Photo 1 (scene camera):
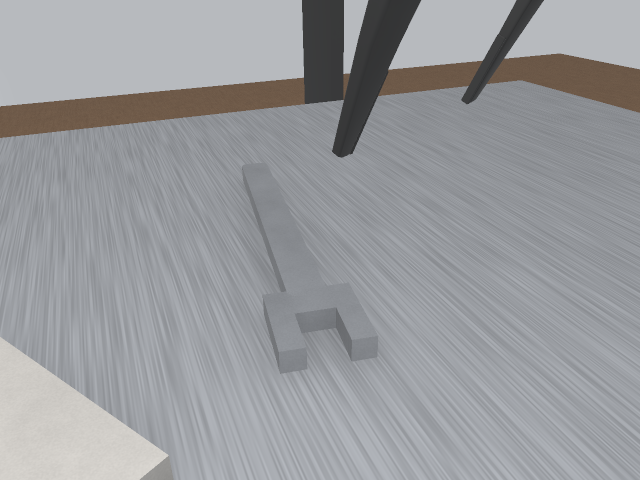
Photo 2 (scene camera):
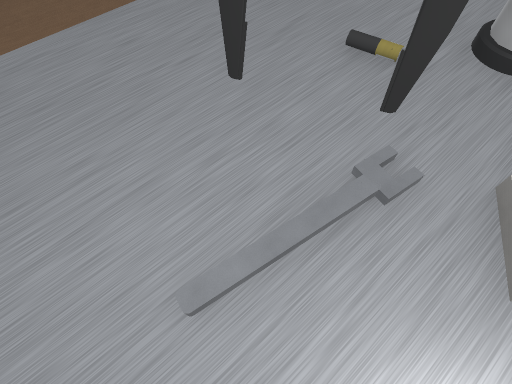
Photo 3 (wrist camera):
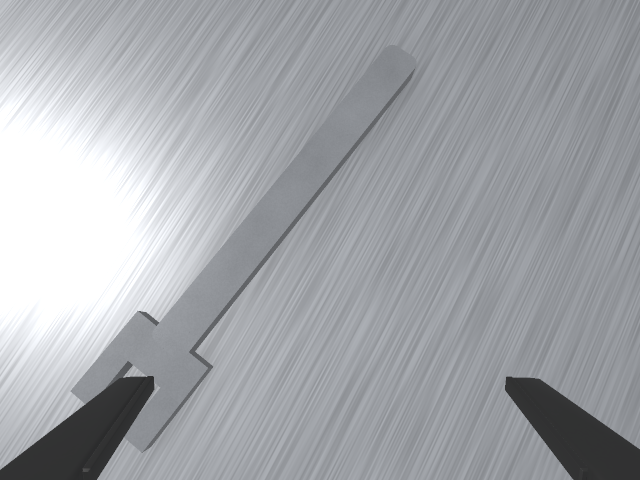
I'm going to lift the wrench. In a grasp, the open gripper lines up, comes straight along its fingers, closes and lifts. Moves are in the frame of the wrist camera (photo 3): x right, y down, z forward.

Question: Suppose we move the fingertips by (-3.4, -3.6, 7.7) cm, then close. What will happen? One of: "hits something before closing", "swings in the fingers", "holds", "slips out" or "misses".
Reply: slips out

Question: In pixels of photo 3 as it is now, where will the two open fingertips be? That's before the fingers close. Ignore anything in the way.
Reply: (141, 252) and (365, 254)
